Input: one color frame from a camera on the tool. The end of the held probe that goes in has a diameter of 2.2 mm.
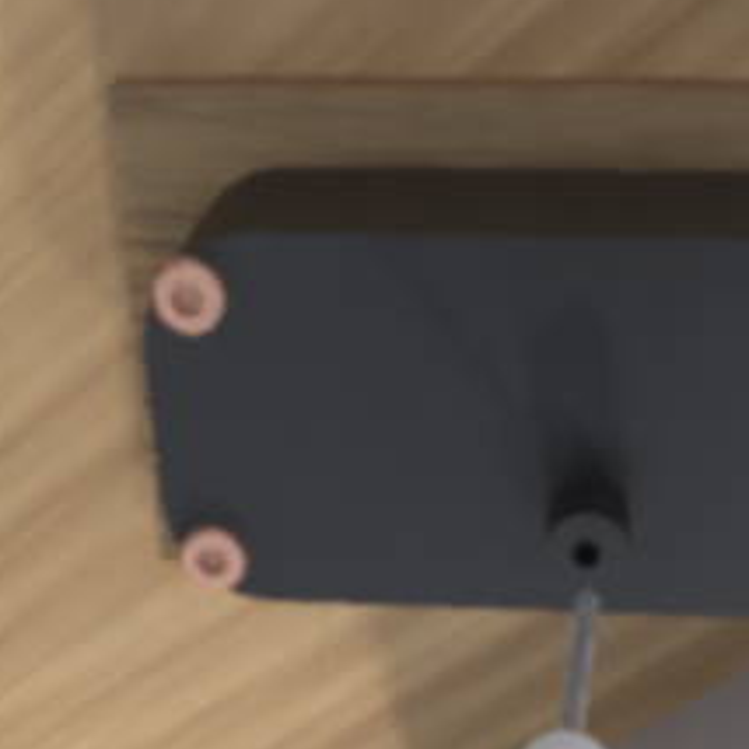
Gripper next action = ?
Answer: Tilt the held probe's tail end 2.2° to the right, pivoting on its tip. Shift the held probe 0.7 mm nearer to the camera. Then push it straight in.
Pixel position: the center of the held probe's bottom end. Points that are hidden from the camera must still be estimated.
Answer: (588, 585)
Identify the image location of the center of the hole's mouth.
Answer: (586, 554)
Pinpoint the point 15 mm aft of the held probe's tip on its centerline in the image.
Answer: (578, 662)
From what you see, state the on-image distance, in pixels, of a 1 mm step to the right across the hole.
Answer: 10.1
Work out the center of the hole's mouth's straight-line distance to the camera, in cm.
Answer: 17.7 cm
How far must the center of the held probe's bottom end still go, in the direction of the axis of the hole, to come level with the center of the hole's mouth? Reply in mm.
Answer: 5.3 mm
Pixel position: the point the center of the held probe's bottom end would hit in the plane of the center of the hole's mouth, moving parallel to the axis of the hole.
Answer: (590, 561)
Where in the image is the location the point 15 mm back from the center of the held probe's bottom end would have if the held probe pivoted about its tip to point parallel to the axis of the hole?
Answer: (585, 660)
